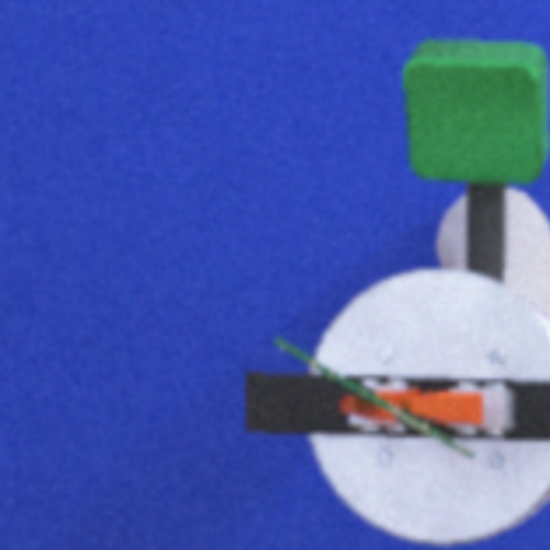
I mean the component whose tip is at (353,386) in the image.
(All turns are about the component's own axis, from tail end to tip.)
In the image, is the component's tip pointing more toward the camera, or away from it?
Toward
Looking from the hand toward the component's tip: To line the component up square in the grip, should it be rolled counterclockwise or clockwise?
Clockwise
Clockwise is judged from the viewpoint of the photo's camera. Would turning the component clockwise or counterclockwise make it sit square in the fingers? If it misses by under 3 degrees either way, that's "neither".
Counterclockwise
